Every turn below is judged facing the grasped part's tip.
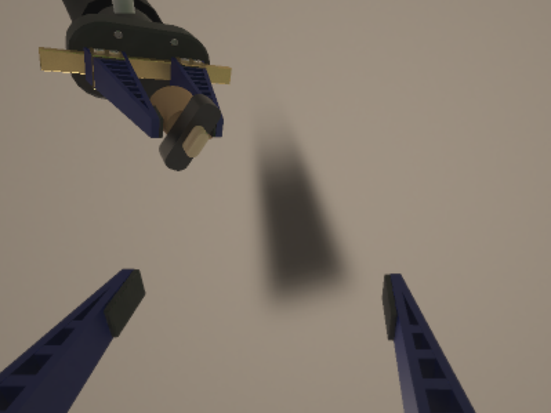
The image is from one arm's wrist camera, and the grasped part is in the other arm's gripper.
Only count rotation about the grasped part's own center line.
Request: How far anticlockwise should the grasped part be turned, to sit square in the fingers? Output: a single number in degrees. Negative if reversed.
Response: 27.6

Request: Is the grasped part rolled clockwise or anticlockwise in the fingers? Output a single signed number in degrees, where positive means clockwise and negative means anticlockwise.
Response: 27.6
